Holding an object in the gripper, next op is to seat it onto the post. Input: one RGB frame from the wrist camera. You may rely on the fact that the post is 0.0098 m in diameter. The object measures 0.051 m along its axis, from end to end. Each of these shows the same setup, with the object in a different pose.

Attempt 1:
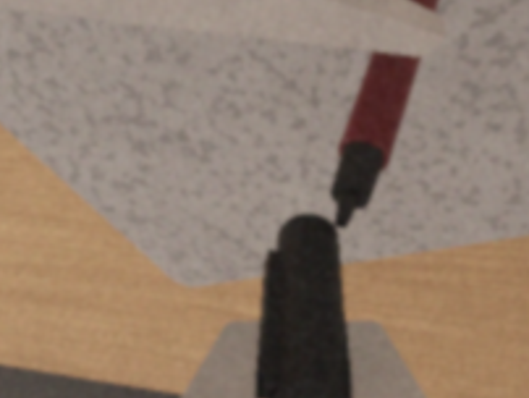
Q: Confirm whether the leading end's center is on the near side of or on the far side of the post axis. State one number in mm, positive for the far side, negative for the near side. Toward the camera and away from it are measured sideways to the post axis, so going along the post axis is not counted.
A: 5.0
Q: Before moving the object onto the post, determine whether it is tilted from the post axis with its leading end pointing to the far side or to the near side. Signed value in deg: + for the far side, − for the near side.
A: 24.4
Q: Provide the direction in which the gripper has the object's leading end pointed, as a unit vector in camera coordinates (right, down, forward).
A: [0.00, -0.59, 0.81]

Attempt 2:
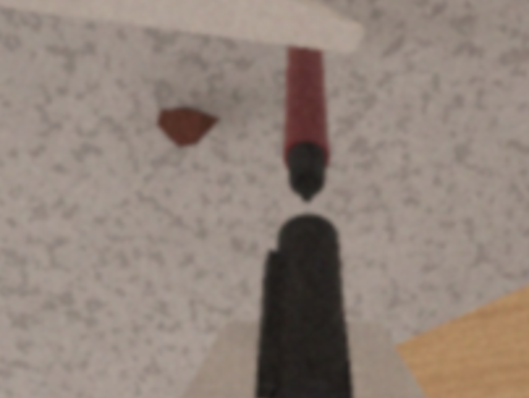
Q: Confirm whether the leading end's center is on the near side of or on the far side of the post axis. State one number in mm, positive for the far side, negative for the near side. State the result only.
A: 0.0
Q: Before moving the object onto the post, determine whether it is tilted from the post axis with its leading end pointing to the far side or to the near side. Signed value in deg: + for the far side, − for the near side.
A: 0.0
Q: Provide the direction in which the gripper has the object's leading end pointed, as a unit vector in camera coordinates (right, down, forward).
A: [0.00, -0.59, 0.81]

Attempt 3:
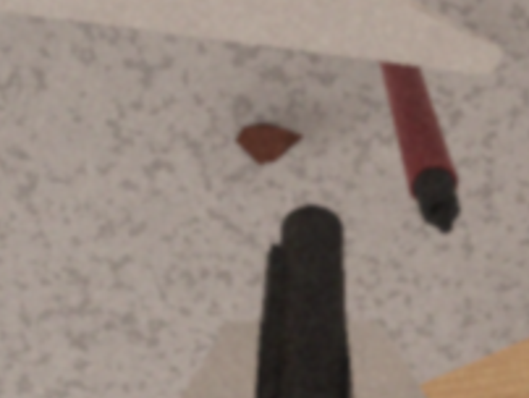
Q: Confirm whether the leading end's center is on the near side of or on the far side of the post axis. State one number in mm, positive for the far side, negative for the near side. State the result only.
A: -8.1
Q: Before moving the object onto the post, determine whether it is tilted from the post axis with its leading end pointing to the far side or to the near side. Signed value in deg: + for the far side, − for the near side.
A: -4.8
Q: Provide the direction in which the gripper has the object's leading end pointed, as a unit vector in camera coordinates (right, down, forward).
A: [0.02, -0.66, 0.75]
